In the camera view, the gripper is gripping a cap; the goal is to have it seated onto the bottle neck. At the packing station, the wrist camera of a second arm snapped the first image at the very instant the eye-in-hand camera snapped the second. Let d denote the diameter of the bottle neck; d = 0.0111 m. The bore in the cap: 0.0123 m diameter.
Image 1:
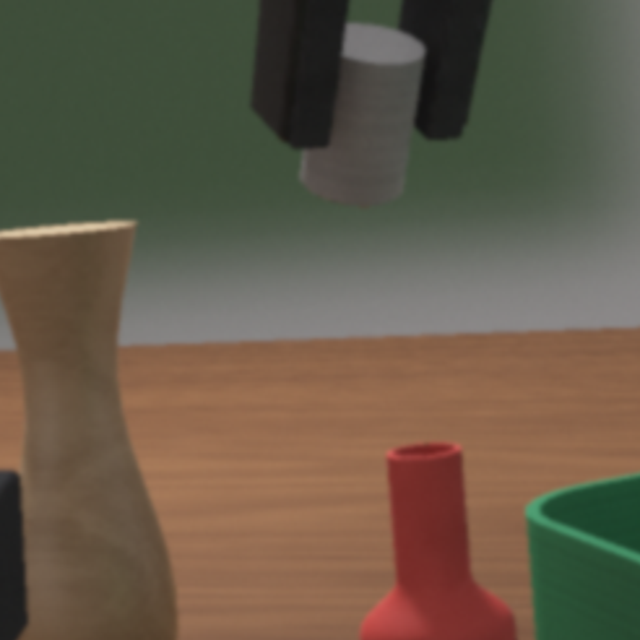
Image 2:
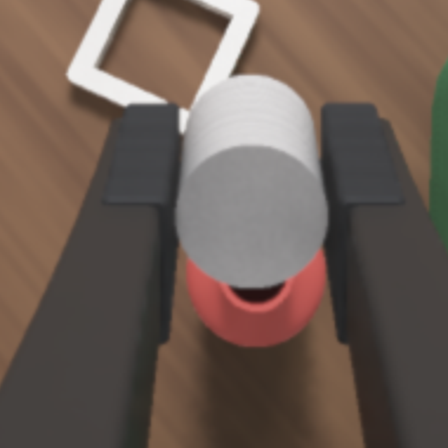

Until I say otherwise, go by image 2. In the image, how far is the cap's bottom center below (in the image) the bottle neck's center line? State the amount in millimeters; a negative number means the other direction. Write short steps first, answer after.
Bottom at (249, 136), bottle neck at (256, 272)
Gap along the axis ≈ 39.1 mm
Pushed straight on, it lands at (250, 163)
Its miss has a component of 108.8 px toward the top of the picture
Scale that way ≈ 7.04 px/mm
Offset = 108.8 / 7.04 = 15.5 mm
Answer: -15.5
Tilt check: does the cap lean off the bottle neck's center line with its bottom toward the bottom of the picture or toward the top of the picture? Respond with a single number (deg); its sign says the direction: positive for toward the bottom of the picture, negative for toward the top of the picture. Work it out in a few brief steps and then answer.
Bottom at (249, 136)
20 mm back along its center line: (251, 205)
If it were straight, that would be at (249, 117)
The difference has a component of 86.0 px toward the bottom of the picture
At about 9.69 px/mm, that's 86.0 / 9.69 = 8.9 mm
Its top leans asin(8.9 / 20) = 26° that way, so its bottom points toward the top of the picture
Answer: -26
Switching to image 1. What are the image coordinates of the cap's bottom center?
(351, 183)
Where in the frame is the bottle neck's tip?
(423, 450)
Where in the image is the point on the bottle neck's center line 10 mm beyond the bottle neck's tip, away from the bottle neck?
(418, 382)
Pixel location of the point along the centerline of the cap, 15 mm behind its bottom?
(364, 93)
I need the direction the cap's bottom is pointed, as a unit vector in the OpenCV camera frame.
[-0.17, 0.90, 0.41]
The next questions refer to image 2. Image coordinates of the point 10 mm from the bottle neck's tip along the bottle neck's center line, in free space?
(256, 272)
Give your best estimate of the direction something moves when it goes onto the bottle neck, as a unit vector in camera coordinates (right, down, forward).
[0.01, 0.29, 0.96]
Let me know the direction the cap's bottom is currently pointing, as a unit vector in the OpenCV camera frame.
[0.00, -0.17, 0.99]
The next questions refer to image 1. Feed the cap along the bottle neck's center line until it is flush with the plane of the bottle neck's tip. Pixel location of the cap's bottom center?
(371, 438)
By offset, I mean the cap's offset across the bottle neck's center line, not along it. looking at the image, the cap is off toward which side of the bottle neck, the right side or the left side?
the left side
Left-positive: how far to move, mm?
-7.6 mm
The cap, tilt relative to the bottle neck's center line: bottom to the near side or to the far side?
Far side
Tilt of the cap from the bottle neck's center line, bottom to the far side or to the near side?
Far side
